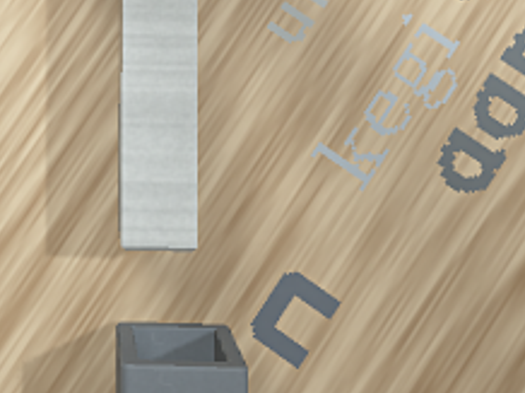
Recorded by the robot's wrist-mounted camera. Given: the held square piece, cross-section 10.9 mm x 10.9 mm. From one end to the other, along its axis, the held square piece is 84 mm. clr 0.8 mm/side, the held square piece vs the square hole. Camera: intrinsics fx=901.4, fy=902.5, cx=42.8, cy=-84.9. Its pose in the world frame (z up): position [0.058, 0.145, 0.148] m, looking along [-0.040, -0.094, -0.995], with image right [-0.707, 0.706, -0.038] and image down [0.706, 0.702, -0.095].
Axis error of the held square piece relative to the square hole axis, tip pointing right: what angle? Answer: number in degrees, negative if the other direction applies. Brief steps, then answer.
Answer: Tip at (156, 242)
30 mm back along its center line: (156, 39)
If it were straight, that would be at (156, 39)
The difference has a component of 0.1 px right
At about 6.59 px/mm, that's 0.1 / 6.59 = 0.0 mm
Its back end leans asin(0.0 / 30) = 0° that way
Answer: 0

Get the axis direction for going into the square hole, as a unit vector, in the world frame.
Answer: [0.72, 0.70, 0.00]

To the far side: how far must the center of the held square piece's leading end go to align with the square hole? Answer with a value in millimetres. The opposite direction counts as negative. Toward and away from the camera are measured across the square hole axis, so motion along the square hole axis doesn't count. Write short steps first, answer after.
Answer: Tip at (156, 242), square hole at (178, 343)
Gap along the axis ≈ 13.9 mm
Pushed straight in, it lands at (155, 338)
Its miss has a component of 2.9 px to the far side
Scale that way ≈ 2.51 px/mm
Offset = 2.9 / 2.51 = 1.2 mm
Answer: -1.2

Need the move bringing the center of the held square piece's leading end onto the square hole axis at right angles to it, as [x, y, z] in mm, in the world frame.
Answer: [-2.2, 2.3, 1.5]

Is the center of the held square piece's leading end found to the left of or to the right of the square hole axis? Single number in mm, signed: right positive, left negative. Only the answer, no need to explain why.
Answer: -3.3

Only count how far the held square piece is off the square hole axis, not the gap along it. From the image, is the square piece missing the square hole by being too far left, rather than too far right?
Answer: Yes

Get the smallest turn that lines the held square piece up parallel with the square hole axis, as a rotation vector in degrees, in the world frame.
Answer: [0, 0, 0]
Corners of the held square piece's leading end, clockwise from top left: (122, 233), (184, 234), (192, 251), (125, 250)
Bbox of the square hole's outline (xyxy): [133, 326, 228, 361]
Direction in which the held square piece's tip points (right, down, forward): [-0.01, 1.00, -0.09]
